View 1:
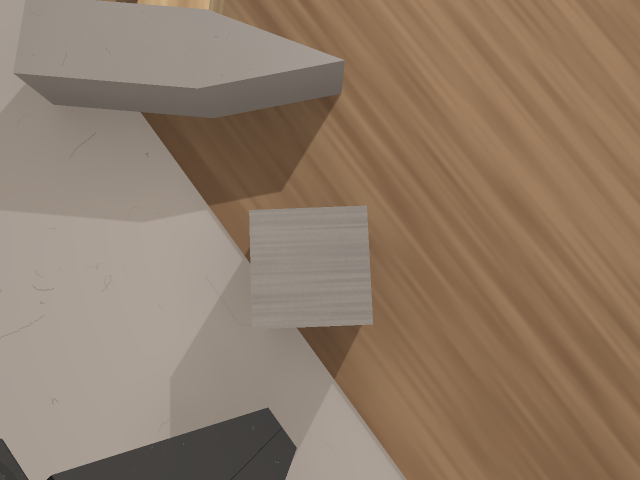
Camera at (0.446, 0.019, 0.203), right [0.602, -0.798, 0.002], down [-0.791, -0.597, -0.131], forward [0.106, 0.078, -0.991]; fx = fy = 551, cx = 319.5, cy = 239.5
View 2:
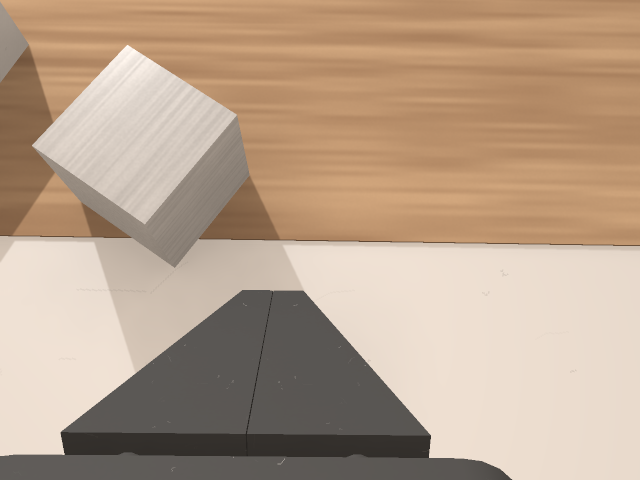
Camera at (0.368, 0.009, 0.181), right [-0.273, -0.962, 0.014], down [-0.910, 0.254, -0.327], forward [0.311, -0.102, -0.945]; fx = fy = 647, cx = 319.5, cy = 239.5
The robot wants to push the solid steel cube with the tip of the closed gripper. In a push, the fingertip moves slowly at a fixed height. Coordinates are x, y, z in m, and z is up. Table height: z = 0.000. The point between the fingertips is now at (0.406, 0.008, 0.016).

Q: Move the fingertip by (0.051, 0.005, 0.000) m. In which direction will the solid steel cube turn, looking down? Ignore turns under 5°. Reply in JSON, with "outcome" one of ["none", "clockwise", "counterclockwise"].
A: {"outcome": "counterclockwise"}
